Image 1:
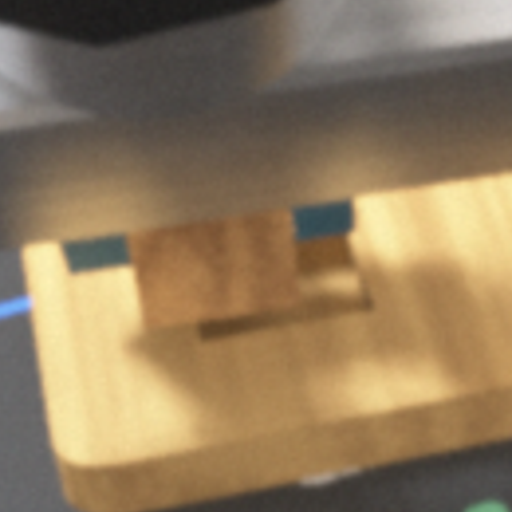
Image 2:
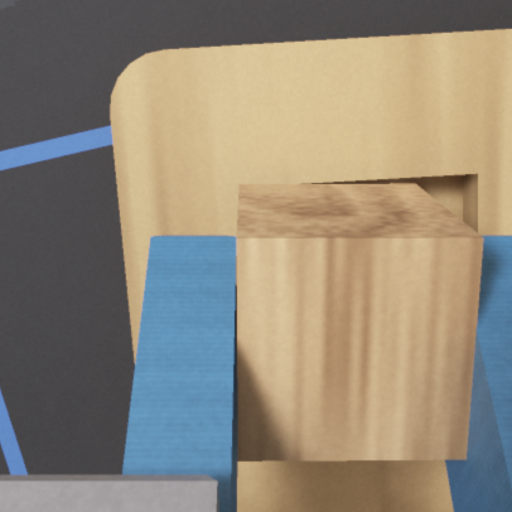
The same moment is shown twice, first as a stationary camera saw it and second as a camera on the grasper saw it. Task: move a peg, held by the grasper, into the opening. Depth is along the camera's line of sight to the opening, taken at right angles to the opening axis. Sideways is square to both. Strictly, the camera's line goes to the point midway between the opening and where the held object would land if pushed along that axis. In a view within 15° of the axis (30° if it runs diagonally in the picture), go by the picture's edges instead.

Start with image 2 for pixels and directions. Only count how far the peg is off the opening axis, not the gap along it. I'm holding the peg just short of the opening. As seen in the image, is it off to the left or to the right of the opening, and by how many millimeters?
To the left, 7.9 mm
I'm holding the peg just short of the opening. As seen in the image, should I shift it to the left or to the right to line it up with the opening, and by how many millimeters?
To the right, 7.9 mm
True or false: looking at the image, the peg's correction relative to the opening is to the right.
True
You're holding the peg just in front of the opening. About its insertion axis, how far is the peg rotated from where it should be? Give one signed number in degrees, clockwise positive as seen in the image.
+3°
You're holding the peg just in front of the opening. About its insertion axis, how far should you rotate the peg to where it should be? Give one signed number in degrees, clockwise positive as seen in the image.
-3°
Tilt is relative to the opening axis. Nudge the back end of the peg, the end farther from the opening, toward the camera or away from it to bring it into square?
Toward the camera
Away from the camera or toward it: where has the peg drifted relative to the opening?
Toward it
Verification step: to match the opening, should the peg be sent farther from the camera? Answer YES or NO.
YES
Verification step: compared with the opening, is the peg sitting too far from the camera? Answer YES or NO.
NO
